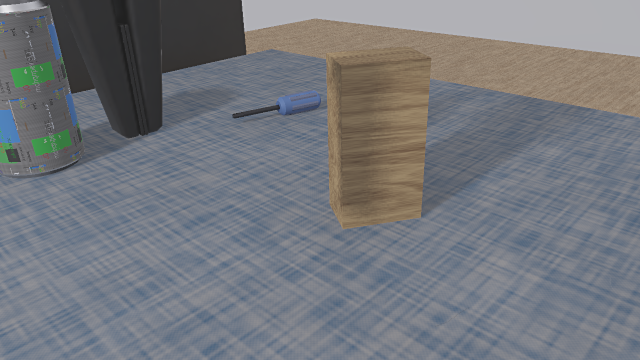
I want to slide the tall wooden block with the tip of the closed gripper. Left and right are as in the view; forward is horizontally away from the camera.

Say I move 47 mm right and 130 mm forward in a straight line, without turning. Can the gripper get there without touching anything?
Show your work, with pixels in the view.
Path of the gripper's tip: [138, 131] to [289, 50]
Height above the table: 97 mm to 97 mm
Nothing is in the way.
Answer: Yes.
